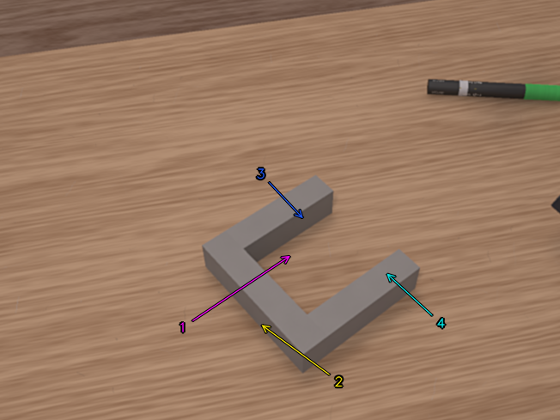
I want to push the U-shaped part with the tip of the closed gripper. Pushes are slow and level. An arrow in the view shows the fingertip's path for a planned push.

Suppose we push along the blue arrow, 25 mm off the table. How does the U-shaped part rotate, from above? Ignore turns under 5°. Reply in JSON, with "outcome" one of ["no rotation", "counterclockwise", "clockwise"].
{"outcome": "clockwise"}
